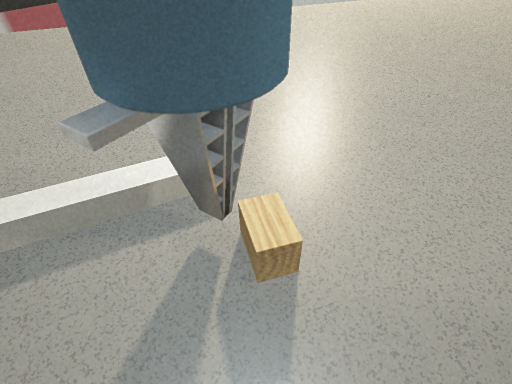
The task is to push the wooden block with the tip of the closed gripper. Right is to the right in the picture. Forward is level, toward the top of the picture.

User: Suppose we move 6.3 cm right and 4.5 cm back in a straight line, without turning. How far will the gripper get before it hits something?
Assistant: About 0.6 cm
